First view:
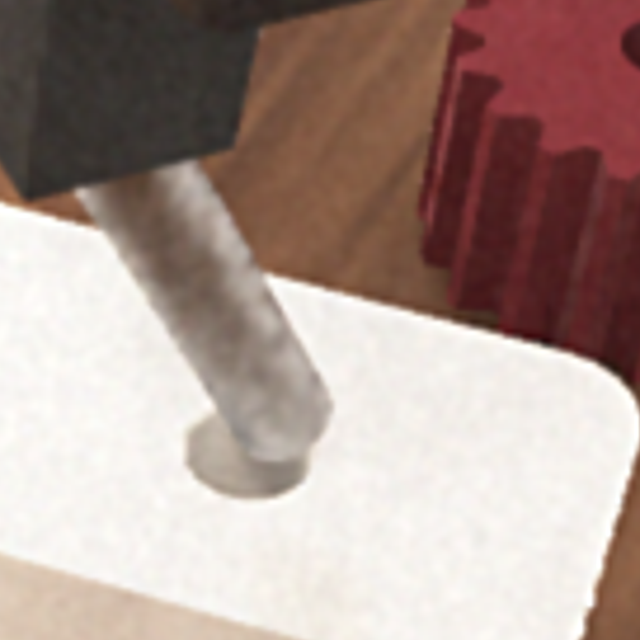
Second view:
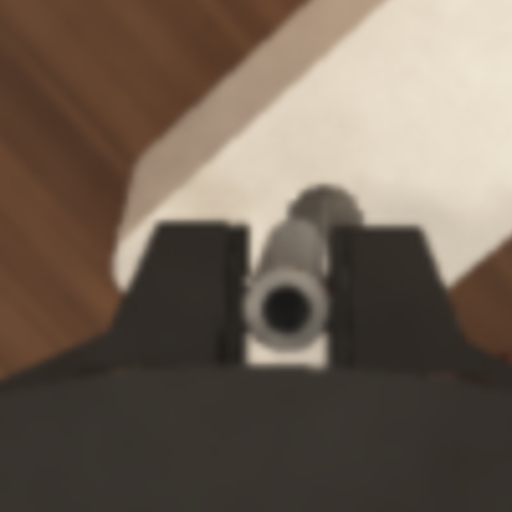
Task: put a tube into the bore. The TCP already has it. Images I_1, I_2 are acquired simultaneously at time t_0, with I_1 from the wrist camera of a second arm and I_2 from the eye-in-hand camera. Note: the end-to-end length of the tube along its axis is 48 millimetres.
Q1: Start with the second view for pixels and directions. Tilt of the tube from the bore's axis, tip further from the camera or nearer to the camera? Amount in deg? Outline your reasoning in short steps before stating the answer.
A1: If it were straight, the tube would be seen about 33° from end-on
It's seen about 5° from end-on
Its back end leans 33 - 5 = 28° nearer to the camera, so its tip points further from the camera
Answer: further, 28°
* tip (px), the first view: (283, 415)
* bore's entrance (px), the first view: (248, 450)
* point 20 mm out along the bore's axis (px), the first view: (286, 189)
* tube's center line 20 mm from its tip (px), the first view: (162, 218)
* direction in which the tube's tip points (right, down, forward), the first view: [0.40, 0.42, 0.81]
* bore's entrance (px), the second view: (323, 219)
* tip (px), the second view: (293, 248)
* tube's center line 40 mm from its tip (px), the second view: (288, 296)
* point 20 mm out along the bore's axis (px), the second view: (325, 333)
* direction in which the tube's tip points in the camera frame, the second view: [0.00, 0.08, 1.00]
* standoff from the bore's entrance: 5.7 mm
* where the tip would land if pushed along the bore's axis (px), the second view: (294, 218)
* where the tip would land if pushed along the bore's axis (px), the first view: (272, 484)

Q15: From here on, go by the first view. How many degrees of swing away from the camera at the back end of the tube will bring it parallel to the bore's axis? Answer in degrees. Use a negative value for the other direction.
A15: 16
